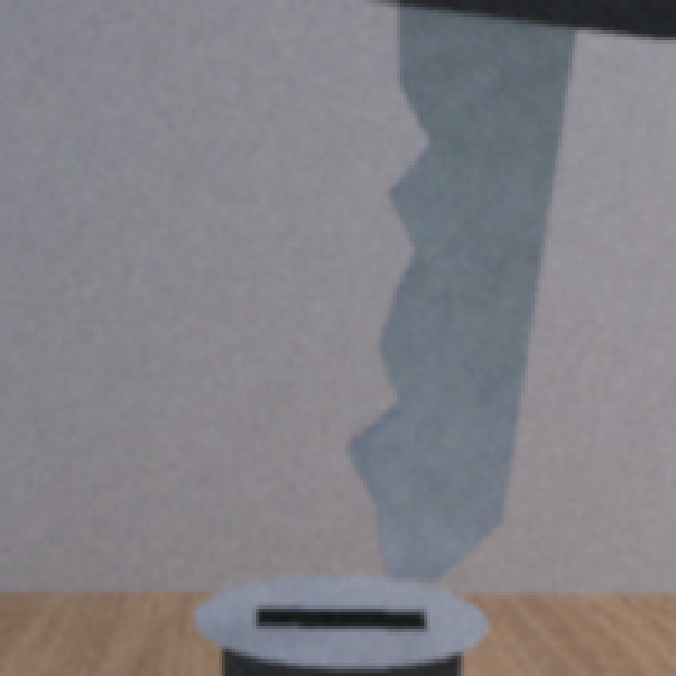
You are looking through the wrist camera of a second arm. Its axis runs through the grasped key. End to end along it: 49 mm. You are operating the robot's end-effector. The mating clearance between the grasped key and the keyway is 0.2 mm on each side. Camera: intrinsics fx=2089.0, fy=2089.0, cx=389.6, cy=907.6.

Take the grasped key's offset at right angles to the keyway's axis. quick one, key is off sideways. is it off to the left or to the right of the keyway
to the right
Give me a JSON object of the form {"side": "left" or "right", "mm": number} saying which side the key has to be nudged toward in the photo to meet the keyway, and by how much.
{"side": "left", "mm": 3.0}
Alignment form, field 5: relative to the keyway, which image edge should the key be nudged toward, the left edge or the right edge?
Left edge
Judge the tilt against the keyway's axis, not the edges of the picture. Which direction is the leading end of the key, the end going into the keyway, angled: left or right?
left
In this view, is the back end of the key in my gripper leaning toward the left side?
No
